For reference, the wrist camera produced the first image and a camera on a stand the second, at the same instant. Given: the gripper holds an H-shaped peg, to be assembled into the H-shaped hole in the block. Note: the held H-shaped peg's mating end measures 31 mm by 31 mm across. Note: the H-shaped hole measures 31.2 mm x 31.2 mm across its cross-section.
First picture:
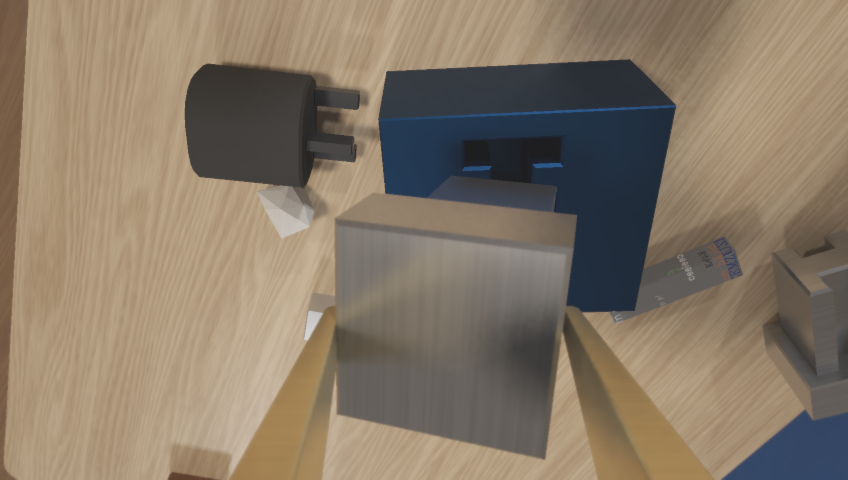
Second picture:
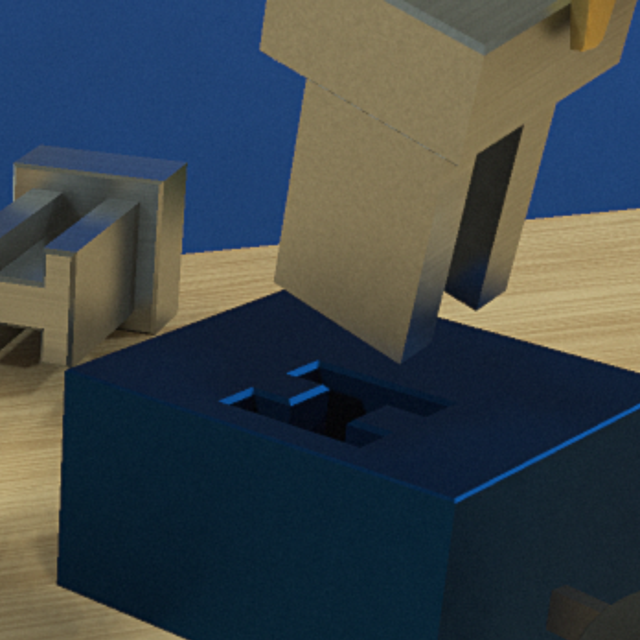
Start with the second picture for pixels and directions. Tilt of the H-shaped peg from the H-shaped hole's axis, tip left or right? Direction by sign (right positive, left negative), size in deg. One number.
-4

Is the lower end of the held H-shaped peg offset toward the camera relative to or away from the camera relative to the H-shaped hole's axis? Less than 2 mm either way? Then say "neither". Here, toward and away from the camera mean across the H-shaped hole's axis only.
neither

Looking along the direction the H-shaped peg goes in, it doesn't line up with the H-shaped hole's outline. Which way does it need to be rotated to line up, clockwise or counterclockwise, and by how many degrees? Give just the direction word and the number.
counterclockwise 3

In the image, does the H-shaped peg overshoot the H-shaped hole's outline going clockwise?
Yes.

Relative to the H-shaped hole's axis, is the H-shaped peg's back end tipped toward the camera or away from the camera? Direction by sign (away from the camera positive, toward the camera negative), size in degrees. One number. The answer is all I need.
-21

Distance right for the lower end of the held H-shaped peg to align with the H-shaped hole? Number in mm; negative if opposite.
-7

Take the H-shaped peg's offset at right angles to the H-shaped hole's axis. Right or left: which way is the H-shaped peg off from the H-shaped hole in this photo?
It's off to the right.
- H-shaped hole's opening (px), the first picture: [511, 183]
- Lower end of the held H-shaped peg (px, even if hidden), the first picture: [499, 229]
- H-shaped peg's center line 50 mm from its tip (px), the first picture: [465, 294]
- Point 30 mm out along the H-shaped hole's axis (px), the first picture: [524, 232]
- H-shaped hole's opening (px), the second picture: [338, 401]
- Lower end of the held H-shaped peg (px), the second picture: [388, 291]
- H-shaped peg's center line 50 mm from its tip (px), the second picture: [437, 64]
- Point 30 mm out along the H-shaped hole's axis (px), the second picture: [353, 252]
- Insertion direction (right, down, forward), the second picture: [-0.01, 0.88, 0.47]
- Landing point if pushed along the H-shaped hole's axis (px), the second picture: [375, 406]
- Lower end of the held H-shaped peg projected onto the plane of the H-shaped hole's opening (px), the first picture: [491, 192]

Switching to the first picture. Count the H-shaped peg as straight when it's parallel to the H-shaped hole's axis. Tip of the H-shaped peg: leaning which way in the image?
Right

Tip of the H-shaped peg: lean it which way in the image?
Left

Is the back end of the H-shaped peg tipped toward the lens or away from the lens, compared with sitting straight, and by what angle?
Toward the lens, 19°

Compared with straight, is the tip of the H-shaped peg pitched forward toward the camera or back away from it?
The tip is pitched back away from the camera.

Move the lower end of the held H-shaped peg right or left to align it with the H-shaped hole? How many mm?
Right, 7 mm

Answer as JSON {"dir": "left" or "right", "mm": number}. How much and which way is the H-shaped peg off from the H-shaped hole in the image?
{"dir": "left", "mm": 7}
